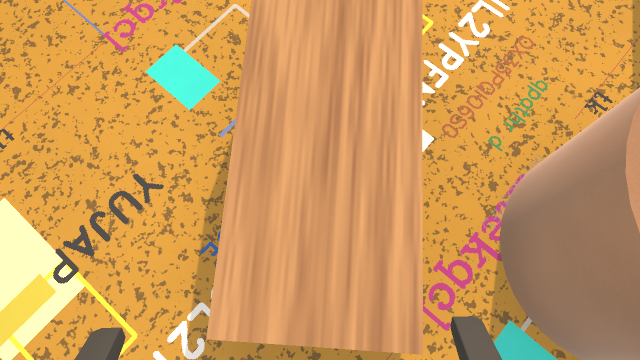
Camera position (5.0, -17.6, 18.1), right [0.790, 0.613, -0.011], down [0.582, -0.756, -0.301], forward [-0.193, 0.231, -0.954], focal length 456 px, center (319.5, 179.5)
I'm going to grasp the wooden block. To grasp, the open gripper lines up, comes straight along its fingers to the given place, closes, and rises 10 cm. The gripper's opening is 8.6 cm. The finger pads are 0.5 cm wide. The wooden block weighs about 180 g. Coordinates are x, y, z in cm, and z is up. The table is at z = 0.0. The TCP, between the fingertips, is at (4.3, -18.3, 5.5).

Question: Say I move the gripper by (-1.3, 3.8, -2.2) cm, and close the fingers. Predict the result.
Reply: It's held firmly, and lifts cleanly.
